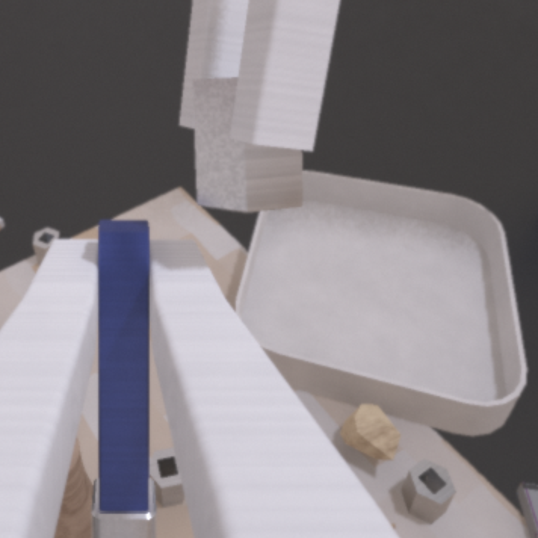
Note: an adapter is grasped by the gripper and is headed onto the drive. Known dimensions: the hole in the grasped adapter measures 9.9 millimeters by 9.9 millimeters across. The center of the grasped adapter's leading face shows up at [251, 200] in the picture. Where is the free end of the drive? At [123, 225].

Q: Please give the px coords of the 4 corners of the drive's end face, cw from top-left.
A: [99, 219], [148, 219], [150, 231], [97, 231]

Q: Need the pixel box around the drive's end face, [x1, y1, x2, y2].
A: [97, 219, 150, 231]

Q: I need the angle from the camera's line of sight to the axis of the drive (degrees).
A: 77 degrees

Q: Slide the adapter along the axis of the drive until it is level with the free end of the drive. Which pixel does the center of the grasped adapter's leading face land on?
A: [250, 223]

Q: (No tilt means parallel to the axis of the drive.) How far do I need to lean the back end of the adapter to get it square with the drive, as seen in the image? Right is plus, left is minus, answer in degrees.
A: 3°

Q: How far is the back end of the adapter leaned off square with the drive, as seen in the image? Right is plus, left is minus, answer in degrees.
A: -3°

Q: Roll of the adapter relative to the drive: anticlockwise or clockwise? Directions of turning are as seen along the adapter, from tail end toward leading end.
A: Anticlockwise

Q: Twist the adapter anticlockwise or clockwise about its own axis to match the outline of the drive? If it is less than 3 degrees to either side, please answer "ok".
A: Clockwise

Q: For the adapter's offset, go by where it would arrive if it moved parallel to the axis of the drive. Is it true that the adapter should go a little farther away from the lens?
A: No

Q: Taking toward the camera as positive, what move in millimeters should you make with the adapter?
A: 4 mm

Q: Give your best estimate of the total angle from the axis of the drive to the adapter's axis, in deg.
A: 3 degrees
